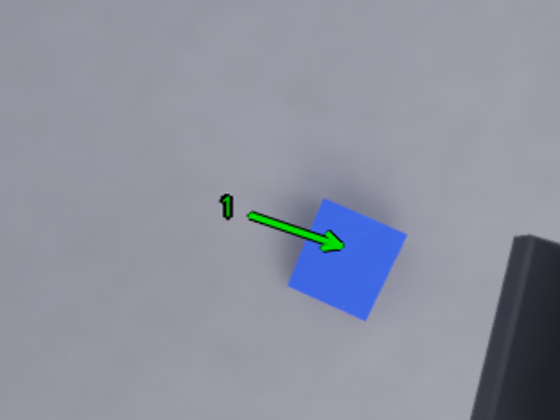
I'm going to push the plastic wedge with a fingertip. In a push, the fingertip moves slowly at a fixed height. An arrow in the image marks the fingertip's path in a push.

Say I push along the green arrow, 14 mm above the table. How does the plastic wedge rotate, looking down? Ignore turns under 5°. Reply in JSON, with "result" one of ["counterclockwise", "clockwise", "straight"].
{"result": "straight"}
